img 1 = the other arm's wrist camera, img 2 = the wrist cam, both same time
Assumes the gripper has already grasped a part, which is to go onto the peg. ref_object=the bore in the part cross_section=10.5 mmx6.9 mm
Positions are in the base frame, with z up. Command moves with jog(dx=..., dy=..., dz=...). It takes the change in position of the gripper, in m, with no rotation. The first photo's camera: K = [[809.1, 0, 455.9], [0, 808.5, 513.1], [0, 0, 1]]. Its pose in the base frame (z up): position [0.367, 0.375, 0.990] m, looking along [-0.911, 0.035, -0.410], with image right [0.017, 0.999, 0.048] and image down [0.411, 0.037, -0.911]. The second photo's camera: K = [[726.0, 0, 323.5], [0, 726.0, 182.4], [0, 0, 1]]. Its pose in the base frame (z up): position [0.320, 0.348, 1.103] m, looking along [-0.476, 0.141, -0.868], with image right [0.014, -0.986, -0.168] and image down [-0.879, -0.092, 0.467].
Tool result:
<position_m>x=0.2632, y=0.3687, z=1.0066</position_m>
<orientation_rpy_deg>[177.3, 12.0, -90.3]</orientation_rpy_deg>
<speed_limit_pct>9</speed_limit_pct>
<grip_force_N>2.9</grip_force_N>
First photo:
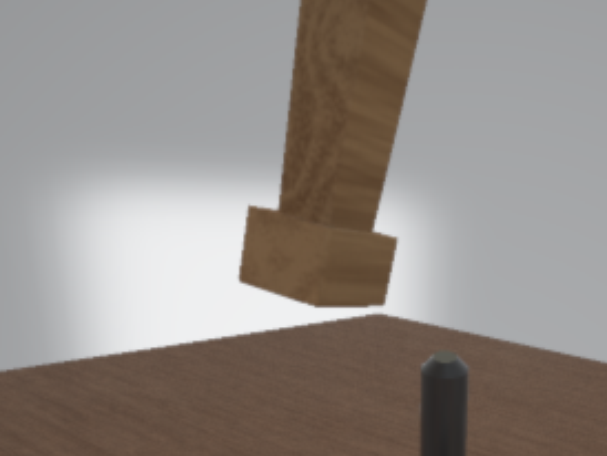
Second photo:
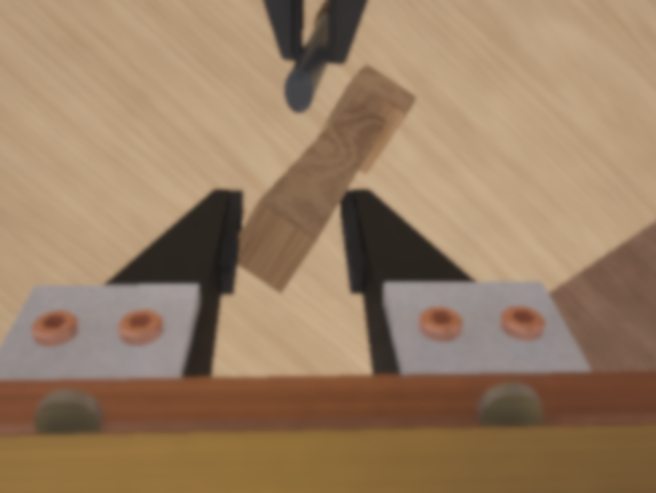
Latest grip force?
2.9 N
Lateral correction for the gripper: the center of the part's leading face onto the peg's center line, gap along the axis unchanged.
jog(dx=-0.0007, dy=0.0160, dz=0.0004)
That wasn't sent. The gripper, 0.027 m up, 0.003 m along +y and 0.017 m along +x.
jog(dx=0.0170, dy=0.0030, dz=0.0270)
